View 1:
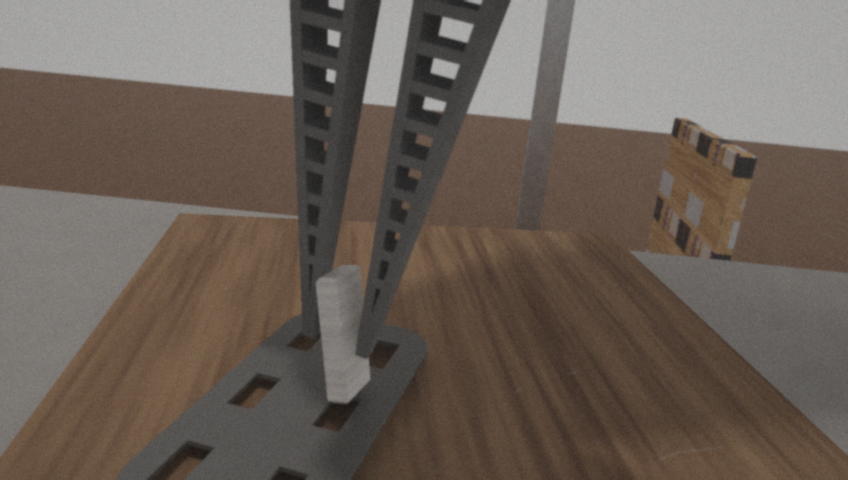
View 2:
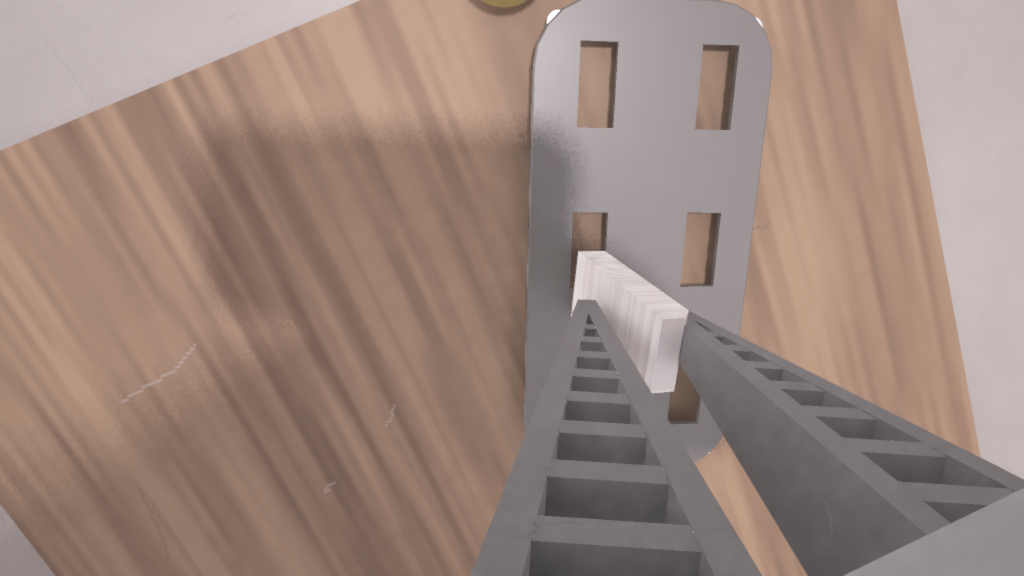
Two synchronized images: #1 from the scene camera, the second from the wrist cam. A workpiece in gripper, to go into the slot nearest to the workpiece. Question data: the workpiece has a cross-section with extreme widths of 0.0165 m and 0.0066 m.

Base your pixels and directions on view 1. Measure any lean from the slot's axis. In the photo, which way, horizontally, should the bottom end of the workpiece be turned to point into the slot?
Left
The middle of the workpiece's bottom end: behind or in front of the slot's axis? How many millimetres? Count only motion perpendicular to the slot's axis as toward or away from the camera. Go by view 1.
behind, 6.6 mm
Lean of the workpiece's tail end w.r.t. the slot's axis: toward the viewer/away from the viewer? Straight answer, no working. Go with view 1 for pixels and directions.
away
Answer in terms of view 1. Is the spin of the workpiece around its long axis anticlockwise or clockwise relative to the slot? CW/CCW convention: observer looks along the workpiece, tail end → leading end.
clockwise
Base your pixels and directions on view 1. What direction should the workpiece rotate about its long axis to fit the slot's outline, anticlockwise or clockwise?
anticlockwise
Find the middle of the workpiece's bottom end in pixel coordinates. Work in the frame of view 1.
(350, 392)
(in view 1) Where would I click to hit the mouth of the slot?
(337, 411)
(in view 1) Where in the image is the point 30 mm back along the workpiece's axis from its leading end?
(341, 298)
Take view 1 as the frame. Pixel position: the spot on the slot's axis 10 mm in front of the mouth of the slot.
(339, 382)
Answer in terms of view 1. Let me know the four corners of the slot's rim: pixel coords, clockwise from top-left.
(336, 392), (362, 399), (338, 432), (311, 425)
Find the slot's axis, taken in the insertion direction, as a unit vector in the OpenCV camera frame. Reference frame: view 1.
[-0.09, 0.94, 0.34]
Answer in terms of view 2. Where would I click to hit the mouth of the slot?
(588, 250)
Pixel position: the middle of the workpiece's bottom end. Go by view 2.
(585, 283)
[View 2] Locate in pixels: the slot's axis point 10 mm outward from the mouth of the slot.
(598, 260)
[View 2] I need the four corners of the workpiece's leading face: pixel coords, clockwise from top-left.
(580, 254), (598, 253), (591, 311), (573, 312)
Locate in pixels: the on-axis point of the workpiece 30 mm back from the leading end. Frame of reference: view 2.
(645, 336)
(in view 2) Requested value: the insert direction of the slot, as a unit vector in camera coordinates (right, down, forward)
[-0.10, -0.27, 0.96]
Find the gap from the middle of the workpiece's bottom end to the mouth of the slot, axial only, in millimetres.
2.4 mm
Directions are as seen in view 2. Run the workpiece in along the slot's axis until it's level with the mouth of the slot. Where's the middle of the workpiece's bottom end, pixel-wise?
(583, 280)
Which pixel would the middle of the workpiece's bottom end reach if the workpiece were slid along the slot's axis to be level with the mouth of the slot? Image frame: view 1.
(349, 399)
